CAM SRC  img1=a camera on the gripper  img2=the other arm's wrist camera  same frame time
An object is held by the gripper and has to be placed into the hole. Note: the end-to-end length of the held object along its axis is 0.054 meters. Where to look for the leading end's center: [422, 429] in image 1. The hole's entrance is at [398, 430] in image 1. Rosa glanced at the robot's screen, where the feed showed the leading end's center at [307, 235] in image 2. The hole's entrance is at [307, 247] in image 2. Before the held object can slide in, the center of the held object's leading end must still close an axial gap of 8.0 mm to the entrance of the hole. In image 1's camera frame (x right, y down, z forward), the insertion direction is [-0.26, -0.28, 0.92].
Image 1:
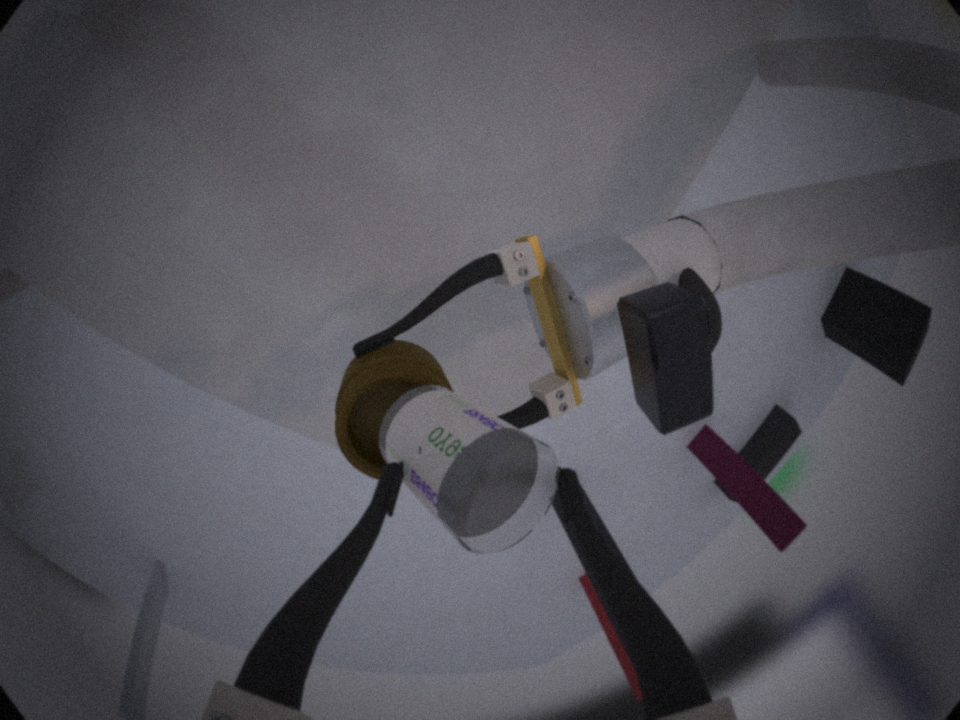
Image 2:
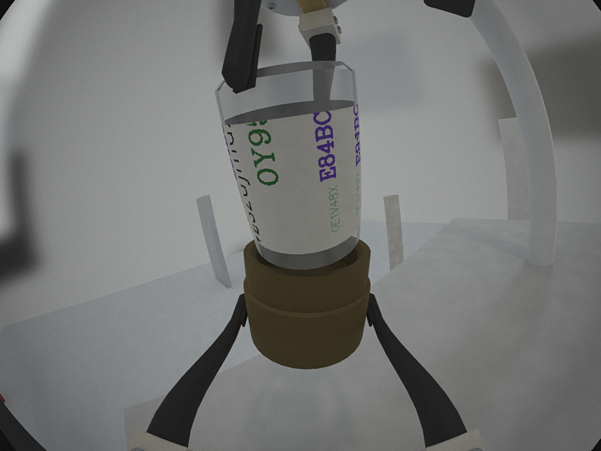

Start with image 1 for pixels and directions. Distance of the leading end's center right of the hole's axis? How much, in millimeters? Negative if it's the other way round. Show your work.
Leading end at [422, 429], hole at [398, 430]
Gap along the axis ≈ 8.0 mm
Pushed straight in, it lands at [420, 420]
Its miss has a component of 23.1 px right
Scale that way ≈ 2.5 px/mm
Offset = 23.1 / 2.5 = 9.2 mm
So: +9.2
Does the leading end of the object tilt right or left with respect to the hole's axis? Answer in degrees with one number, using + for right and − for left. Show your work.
Leading end at [422, 429]
50 mm back along its center line: [507, 497]
If it were straight, that would be at [444, 516]
The difference has a component of 67.4 px right
At about 3.72 px/mm, that's 67.4 / 3.72 = 18.1 mm
Its back end leans asin(18.1 / 50) = 21° that way, so its leading end points left
So: -21
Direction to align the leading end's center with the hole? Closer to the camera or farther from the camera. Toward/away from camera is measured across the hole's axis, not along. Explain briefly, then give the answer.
Image 1: leading end at [422, 429], hole at [398, 430]
Image 2: leading end at [307, 235], hole at [307, 247]
Let g be the gap along the axis, d the offset away from image 1's camera, and s the offset to the right in image 1
s ≈ 9.2 mm
In image 1 it looks 0.6 mm out along the axis: 0.46 g + 0.89 d - 0.06 s = 0.6
In image 2 it looks 4.1 mm out along the axis: 0.94 g + 0.09 d - 0.34 s = 4.1
Solving: g = 8.0 mm, d = -2.8 mm
So: farther
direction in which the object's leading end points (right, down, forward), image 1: [-0.60, -0.23, 0.77]
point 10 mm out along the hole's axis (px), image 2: [307, 223]
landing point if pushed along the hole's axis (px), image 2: [307, 256]
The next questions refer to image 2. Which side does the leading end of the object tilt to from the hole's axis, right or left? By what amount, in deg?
7° right
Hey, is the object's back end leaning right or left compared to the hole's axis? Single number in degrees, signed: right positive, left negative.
-7
